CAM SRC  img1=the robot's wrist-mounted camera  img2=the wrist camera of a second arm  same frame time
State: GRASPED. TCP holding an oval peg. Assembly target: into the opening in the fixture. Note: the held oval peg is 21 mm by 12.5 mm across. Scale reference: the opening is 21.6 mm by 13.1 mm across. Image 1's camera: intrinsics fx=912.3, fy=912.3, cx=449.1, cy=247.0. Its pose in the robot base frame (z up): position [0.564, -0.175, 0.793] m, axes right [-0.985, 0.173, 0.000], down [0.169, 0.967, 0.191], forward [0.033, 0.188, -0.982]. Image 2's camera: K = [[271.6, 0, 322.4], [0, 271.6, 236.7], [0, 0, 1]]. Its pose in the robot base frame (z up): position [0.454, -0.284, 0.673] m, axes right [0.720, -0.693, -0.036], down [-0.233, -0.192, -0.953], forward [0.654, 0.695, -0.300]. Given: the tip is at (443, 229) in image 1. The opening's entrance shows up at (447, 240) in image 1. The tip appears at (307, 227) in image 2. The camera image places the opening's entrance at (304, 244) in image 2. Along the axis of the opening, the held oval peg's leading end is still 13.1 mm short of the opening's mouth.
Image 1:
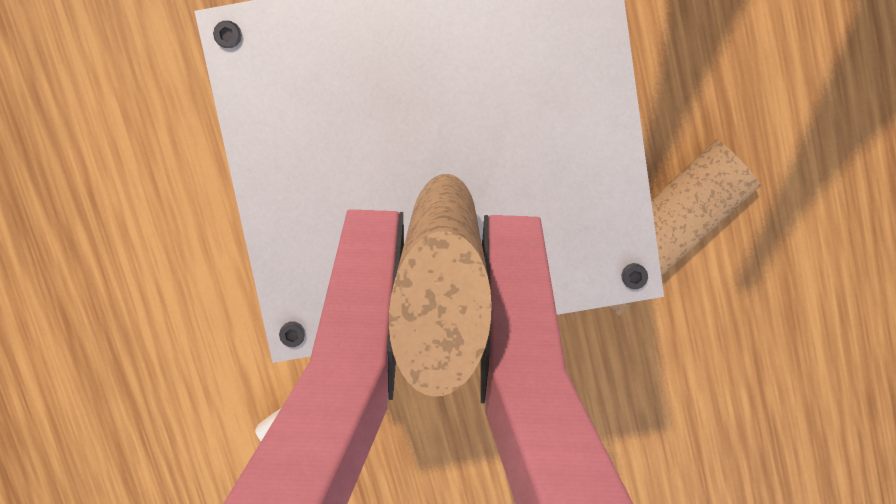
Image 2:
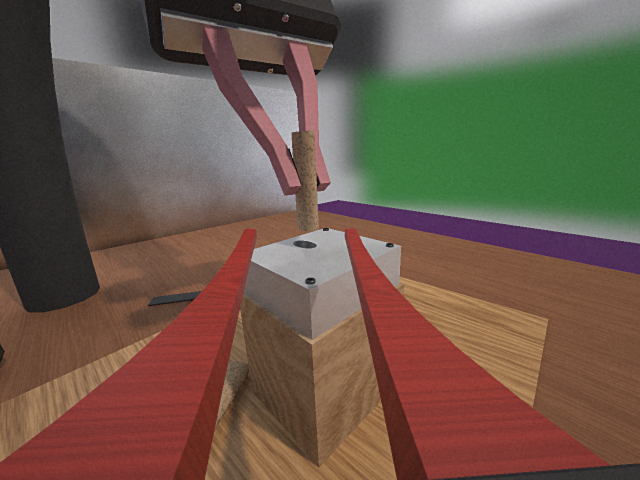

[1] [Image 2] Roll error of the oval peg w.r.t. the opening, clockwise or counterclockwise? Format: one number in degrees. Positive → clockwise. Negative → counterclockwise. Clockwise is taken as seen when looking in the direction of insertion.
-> 14
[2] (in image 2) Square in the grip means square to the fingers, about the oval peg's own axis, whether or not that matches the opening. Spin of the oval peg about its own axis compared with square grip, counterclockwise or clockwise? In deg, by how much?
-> Clockwise, 2 deg
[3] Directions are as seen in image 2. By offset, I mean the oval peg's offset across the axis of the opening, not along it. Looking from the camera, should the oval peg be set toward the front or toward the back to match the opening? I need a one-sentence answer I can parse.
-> It should be set toward the back.
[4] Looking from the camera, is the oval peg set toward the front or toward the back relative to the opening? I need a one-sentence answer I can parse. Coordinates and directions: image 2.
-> It is set toward the front.
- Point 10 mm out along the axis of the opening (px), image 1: (447, 249)
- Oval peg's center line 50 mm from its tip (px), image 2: (303, 151)
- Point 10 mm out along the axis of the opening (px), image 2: (303, 230)
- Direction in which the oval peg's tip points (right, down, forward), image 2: [0.04, 0.95, 0.30]
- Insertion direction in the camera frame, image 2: [0.04, 0.95, 0.30]
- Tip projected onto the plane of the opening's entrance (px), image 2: (308, 245)
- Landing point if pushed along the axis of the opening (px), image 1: (443, 218)
